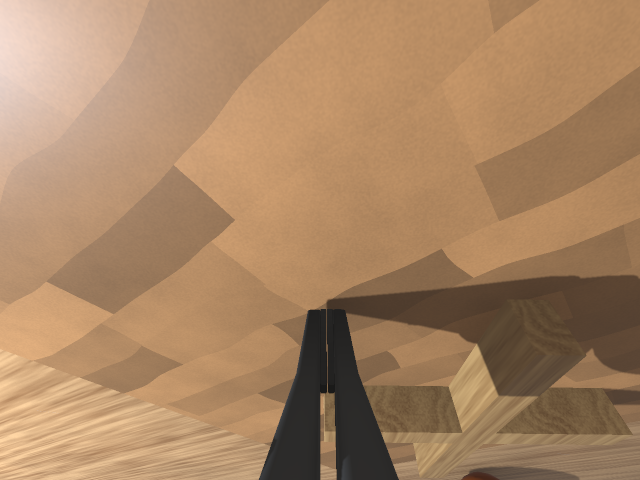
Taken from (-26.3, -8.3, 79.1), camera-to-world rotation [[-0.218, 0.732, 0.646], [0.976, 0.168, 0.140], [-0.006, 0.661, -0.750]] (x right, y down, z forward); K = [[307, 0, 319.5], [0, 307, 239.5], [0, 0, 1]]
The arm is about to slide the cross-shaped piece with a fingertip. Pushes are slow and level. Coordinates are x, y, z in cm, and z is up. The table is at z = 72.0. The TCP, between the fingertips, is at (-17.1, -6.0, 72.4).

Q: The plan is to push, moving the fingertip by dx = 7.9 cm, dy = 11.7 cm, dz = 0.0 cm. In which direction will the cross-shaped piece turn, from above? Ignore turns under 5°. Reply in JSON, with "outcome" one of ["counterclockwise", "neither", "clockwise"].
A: {"outcome": "neither"}

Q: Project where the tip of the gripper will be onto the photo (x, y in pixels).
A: (490, 418)

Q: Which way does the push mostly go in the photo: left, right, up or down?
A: right

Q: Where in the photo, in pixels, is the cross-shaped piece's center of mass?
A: (465, 414)
